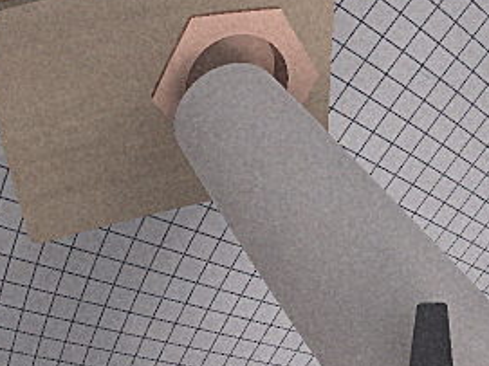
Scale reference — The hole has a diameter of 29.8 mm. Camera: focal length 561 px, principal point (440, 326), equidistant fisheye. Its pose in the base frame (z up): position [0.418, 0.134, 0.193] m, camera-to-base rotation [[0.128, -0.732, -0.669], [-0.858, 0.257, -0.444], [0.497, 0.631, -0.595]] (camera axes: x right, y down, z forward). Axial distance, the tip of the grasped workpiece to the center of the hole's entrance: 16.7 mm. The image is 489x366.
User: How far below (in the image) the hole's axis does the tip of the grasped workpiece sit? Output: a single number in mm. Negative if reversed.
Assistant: 1.4

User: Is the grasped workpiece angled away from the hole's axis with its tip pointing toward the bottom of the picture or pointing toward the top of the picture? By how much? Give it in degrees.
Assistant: 10° up

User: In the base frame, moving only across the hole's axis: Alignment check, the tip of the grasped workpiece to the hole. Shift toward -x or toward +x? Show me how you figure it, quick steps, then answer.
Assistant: Move to the right ≈ 6.3 mm, along [0.15, -0.99, 0.00]
Move toward the bottom of the picture ≈ -1.4 mm, along [-0.99, -0.15, 0.00]
x: 6.3 × 0.15 + -1.4 × -0.99 = 2.3 mm
So: +x

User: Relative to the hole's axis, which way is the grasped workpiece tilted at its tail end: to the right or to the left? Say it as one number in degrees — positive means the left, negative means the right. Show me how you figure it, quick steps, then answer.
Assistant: Tip at (228, 115)
50 mm back along its center line: (320, 231)
If it were straight, that would be at (284, 207)
The difference has a component of 33.2 px to the right
At about 5.15 px/mm, that's 33.2 / 5.15 = 6.4 mm
Its tail end leans asin(6.4 / 50) = 7° that way, so its tip points to the left
So: -7

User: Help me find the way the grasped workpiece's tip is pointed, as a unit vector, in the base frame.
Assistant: [0.16, 0.15, -0.98]

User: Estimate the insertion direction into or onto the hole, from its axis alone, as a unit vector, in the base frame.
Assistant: [0.00, 0.00, -1.00]

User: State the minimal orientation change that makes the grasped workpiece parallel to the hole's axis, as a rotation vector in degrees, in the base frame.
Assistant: [-9, 9, 0]
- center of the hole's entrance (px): (238, 84)
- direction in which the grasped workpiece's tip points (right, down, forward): [-0.60, -0.69, 0.41]
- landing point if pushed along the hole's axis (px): (217, 95)
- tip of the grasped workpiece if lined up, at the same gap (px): (251, 103)
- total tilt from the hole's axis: 13°
